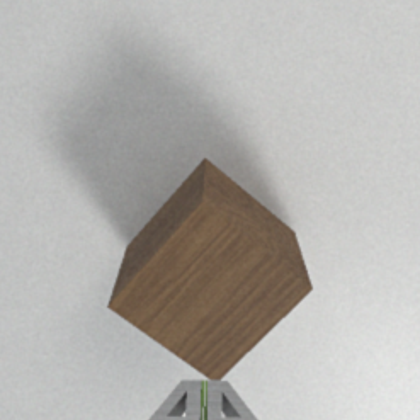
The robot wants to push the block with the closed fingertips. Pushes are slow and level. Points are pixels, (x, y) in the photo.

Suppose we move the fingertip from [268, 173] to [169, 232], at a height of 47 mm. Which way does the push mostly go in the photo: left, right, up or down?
left

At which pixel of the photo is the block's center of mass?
[210, 265]

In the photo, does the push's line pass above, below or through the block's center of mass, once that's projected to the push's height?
Above it

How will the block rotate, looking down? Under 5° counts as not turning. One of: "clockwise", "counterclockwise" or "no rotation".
counterclockwise
